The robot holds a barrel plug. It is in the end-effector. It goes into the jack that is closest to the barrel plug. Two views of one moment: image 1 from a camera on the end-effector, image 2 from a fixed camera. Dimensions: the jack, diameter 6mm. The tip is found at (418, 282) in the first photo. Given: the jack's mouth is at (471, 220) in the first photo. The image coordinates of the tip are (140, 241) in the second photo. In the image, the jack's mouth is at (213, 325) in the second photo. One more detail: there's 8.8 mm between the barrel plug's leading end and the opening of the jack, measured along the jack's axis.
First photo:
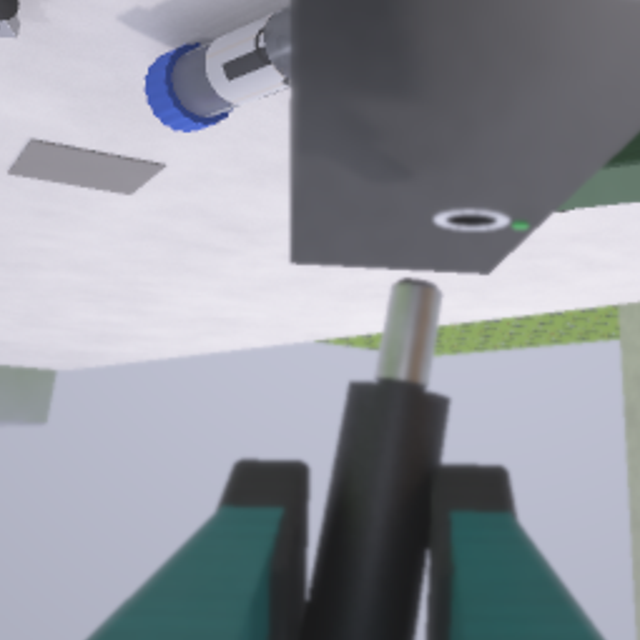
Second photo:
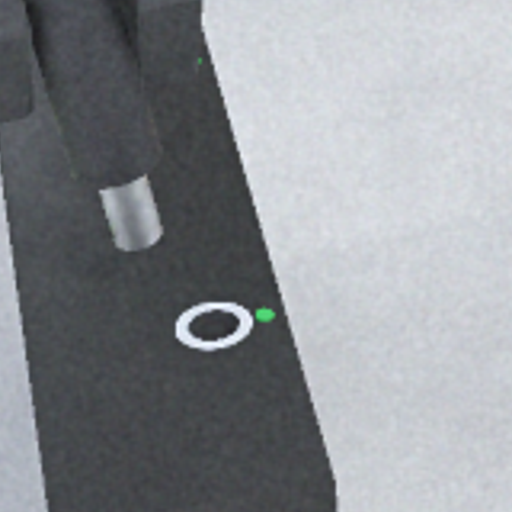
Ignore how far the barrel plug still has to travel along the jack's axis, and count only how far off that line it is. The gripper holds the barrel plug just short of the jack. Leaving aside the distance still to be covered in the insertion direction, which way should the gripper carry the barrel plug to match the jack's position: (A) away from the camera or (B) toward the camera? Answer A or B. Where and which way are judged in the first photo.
A
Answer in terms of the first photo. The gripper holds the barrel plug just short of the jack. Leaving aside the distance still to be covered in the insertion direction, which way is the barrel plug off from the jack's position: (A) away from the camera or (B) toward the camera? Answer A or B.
B
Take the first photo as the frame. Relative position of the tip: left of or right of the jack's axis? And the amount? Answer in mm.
6 mm left
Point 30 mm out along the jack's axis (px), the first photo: (468, 503)
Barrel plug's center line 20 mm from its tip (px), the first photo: (383, 487)
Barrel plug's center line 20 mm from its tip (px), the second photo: (96, 94)
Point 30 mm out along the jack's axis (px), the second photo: (187, 96)
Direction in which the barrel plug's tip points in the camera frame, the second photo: [0.20, 0.88, 0.43]
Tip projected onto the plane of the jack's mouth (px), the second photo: (148, 306)
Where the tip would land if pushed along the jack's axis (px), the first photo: (421, 202)
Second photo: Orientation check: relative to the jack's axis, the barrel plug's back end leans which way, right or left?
Left
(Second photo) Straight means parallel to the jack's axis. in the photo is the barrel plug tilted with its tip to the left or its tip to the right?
right
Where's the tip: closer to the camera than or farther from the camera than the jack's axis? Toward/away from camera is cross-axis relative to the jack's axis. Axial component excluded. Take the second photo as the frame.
Farther
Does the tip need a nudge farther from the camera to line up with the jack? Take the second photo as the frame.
No
